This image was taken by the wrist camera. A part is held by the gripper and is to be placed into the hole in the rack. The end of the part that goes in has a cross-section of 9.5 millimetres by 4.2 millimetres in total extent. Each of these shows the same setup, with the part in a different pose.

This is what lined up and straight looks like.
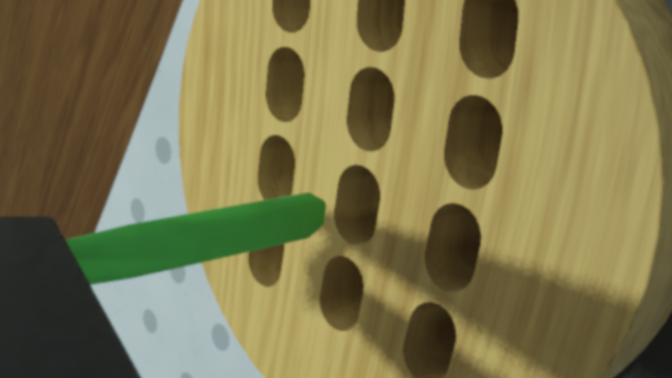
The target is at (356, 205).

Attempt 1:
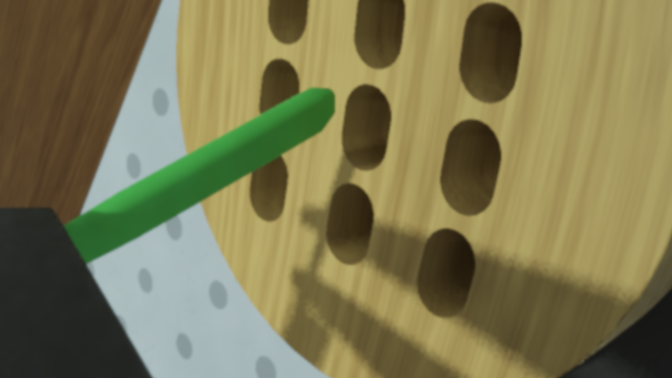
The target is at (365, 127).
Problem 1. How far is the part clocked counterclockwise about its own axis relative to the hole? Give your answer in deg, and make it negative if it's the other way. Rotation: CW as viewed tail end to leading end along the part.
-10

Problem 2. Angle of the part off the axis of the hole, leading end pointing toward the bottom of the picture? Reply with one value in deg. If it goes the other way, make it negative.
-19

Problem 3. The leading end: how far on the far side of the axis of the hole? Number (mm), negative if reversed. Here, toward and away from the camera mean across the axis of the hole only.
-1.6

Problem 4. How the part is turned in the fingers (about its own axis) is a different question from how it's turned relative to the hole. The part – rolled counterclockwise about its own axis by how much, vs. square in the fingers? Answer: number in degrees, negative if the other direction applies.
-12

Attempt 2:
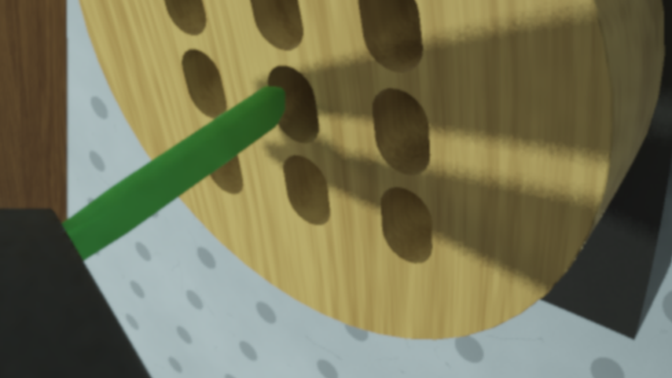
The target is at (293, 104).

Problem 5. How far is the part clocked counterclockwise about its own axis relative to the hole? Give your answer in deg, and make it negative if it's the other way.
-10

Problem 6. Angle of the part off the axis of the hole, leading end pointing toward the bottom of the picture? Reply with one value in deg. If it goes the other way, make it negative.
0

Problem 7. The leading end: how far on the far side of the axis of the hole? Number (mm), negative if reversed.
2.0

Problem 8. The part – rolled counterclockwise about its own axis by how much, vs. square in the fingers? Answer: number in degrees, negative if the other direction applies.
-7

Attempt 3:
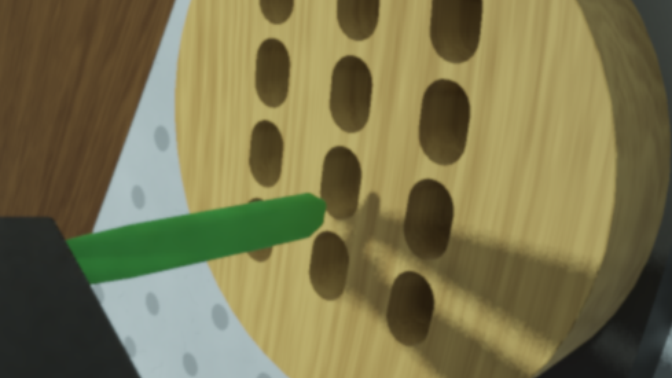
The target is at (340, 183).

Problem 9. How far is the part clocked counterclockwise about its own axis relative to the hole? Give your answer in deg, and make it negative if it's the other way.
0

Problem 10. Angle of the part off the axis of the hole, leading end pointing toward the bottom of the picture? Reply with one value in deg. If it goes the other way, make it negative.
1

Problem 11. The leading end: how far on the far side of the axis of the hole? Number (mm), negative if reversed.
-10.3

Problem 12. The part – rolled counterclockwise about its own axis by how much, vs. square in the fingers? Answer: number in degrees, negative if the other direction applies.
0

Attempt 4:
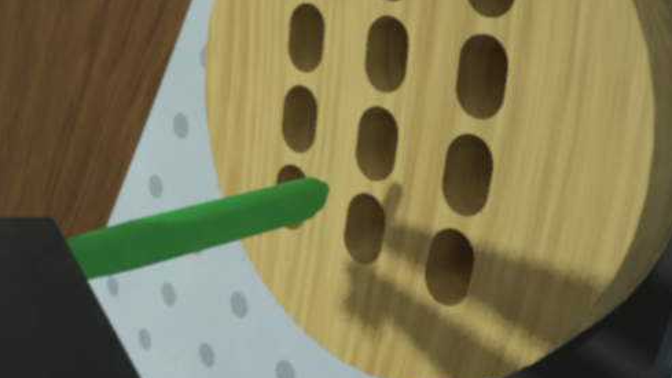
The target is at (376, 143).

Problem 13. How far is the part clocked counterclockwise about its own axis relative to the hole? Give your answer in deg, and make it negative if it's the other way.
-15

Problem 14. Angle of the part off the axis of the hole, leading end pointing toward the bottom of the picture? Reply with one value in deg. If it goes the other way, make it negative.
-3

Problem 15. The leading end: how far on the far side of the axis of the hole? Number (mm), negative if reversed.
-5.5

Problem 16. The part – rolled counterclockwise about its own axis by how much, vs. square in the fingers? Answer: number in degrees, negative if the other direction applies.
-14

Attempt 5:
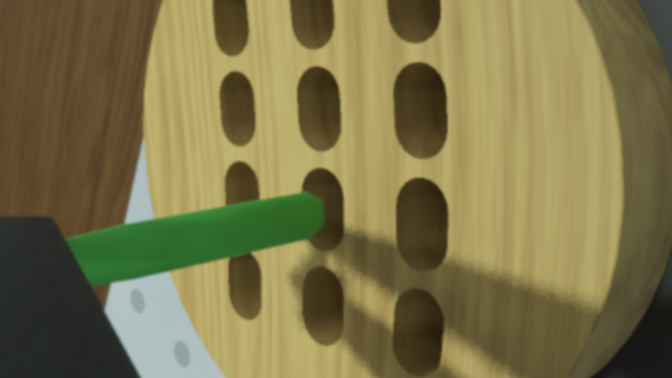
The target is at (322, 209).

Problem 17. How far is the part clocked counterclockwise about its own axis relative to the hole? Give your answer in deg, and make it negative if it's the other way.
0

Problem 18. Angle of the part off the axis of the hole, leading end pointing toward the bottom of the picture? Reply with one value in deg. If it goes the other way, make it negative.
0

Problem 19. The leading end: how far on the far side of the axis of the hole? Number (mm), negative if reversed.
-1.8

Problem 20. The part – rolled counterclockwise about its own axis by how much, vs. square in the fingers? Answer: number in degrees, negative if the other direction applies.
12

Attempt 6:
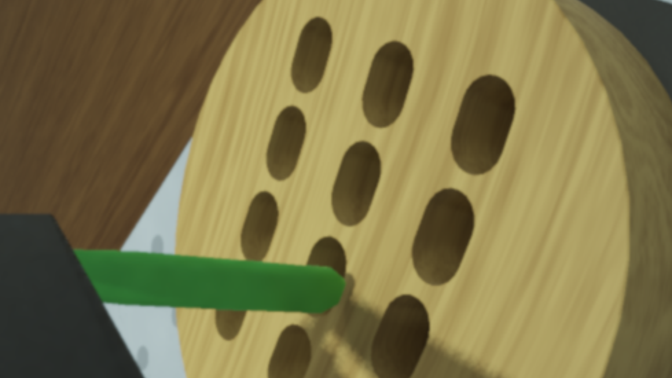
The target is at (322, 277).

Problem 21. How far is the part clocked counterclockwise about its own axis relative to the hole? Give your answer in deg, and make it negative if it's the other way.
1

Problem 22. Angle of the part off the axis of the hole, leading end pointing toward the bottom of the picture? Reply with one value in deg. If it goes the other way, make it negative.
0

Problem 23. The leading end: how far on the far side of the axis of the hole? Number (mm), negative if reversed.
-7.5

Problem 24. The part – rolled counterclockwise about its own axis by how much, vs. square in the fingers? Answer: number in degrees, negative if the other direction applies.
-2
